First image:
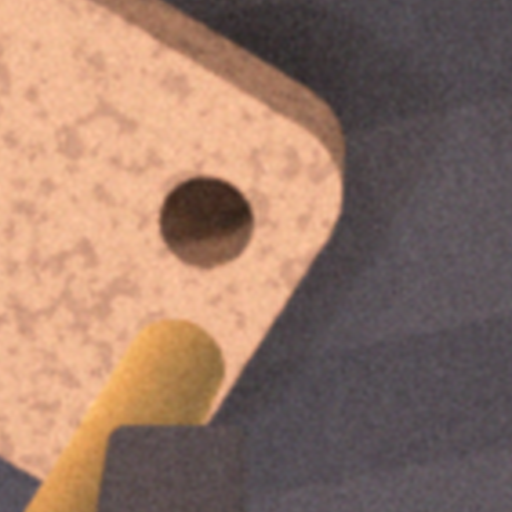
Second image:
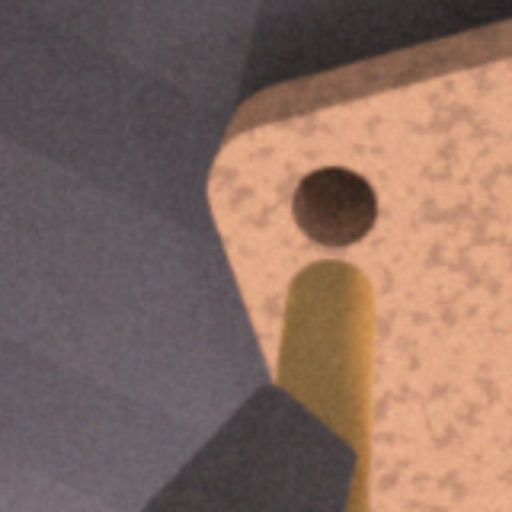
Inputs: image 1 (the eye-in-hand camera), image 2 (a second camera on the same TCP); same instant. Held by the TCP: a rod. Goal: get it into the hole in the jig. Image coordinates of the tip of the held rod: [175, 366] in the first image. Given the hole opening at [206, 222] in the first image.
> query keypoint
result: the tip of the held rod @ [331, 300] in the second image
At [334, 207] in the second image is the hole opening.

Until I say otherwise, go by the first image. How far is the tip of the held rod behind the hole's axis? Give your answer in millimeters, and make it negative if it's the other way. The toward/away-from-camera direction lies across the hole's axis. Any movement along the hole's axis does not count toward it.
3.0
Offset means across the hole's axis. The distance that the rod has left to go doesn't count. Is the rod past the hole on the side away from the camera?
Yes
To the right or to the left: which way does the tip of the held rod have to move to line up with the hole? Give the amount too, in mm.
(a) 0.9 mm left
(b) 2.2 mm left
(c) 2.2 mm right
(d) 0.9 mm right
a
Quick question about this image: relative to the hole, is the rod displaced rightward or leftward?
It's displaced rightward.
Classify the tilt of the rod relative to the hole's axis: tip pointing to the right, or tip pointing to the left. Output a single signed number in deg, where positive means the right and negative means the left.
5
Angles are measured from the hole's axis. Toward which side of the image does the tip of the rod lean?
Right
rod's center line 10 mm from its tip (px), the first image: [155, 403]
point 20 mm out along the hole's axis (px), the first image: [189, 281]
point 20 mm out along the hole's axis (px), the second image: [321, 268]
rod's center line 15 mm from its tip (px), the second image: [325, 372]
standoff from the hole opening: 34.8 mm
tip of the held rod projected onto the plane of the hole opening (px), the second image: [352, 188]
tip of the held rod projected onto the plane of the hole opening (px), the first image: [207, 251]
